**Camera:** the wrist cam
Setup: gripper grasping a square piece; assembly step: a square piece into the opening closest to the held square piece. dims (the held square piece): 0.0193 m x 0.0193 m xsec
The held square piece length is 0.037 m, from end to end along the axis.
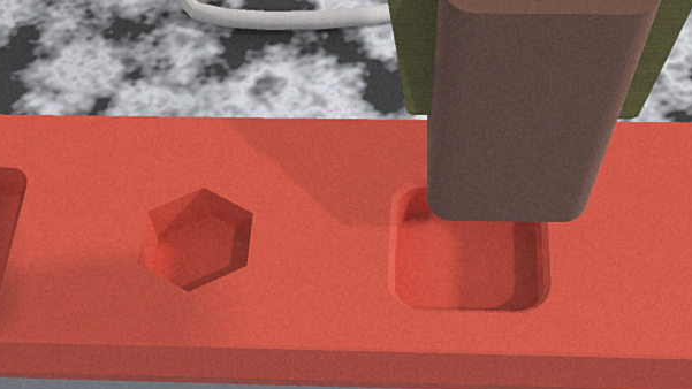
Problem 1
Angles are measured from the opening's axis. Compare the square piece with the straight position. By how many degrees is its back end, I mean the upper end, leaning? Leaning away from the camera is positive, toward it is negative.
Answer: -5°

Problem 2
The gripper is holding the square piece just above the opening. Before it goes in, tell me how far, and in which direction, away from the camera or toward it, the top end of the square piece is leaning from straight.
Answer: 5 degrees, toward the camera

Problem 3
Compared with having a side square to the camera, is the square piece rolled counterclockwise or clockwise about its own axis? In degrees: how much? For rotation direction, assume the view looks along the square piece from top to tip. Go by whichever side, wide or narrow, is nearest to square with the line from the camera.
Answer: counterclockwise, 11 degrees

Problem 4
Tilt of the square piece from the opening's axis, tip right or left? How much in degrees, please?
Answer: left, 2 degrees

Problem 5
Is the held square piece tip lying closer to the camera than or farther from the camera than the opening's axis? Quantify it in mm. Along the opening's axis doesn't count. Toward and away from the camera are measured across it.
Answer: closer, 4 mm

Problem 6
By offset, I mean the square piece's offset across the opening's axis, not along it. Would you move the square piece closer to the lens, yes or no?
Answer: No

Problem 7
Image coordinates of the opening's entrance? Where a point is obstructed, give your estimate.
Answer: x=468, y=243

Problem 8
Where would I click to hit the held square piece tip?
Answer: x=505, y=153

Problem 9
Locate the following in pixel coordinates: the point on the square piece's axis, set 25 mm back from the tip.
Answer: x=531, y=17

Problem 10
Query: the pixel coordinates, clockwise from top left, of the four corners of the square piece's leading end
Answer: x=427, y=88, x=579, y=89, x=587, y=222, x=426, y=220

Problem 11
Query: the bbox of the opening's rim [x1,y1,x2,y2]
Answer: [392, 182, 545, 308]

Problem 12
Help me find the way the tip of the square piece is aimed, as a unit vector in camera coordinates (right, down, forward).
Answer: [0.03, 0.39, 0.92]

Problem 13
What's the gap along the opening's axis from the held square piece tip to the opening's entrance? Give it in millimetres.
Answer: 27 mm

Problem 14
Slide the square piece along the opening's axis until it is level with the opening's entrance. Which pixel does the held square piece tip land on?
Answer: x=489, y=267

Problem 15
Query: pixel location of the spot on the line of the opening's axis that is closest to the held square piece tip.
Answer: x=480, y=126
